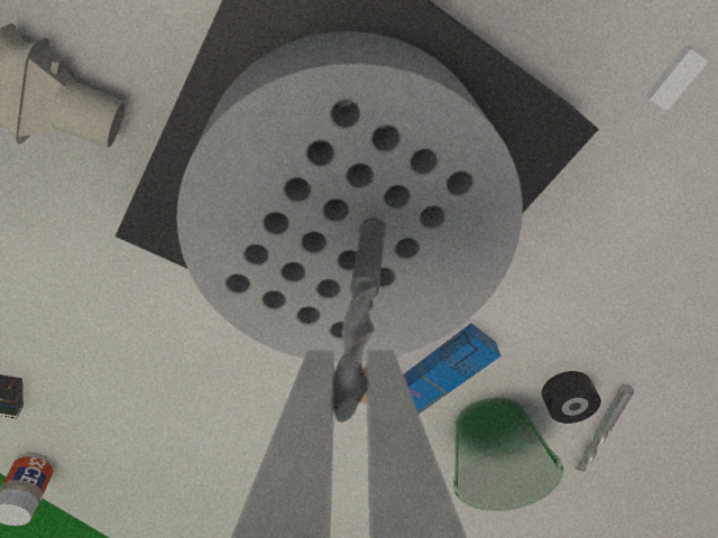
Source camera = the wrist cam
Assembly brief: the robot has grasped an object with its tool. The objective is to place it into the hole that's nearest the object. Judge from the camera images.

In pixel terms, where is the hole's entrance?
(372, 230)

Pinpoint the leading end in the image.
(373, 229)

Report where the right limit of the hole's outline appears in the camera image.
(385, 228)

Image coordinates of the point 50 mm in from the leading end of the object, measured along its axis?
(362, 302)

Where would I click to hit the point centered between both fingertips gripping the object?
(350, 365)

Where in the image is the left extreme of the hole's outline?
(360, 232)

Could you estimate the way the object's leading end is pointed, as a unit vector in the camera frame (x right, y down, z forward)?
[0.10, -0.53, 0.84]

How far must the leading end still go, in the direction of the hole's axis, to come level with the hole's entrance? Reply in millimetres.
3.1 mm

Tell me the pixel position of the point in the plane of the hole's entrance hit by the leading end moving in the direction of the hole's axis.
(372, 225)

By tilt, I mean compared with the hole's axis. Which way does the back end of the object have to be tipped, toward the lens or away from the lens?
Away from the lens

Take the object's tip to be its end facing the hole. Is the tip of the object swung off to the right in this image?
Yes.

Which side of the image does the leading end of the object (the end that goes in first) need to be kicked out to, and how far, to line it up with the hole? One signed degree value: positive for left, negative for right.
8°

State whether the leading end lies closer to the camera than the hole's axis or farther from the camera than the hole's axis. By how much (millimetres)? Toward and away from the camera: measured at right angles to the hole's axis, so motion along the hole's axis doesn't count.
Closer, 2.4 mm

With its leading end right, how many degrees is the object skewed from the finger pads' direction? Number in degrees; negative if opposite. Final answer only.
6
